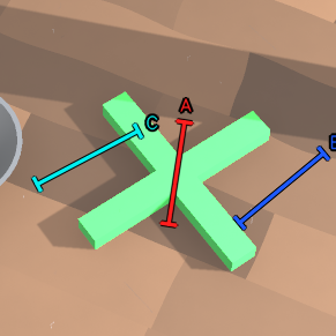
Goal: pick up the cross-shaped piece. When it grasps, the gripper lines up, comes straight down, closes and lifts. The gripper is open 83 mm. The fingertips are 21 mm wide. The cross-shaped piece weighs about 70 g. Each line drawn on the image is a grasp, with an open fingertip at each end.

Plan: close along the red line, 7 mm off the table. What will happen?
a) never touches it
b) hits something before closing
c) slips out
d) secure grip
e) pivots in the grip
d
